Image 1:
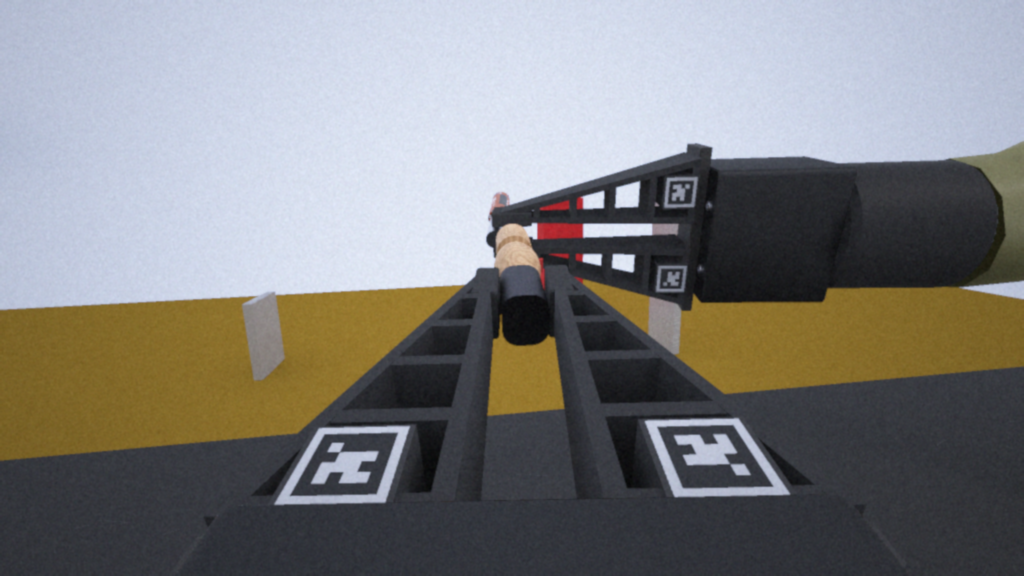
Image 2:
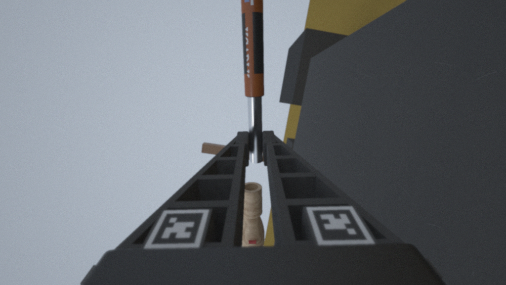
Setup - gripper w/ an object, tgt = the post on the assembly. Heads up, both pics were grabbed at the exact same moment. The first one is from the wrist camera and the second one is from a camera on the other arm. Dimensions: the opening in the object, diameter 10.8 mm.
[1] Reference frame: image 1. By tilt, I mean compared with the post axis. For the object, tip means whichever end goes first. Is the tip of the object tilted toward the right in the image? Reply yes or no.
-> no
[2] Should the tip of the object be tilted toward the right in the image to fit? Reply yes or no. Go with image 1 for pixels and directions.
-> yes
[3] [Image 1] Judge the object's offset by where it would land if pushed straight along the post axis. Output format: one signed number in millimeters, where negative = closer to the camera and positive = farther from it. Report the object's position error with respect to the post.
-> -5.9
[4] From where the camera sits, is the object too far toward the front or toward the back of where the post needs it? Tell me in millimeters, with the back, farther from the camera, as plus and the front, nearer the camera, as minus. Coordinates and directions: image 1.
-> -5.9 mm
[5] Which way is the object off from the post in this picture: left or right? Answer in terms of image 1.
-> right
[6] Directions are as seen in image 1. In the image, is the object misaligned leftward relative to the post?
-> No
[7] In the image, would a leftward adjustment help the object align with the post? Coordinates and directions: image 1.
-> Yes
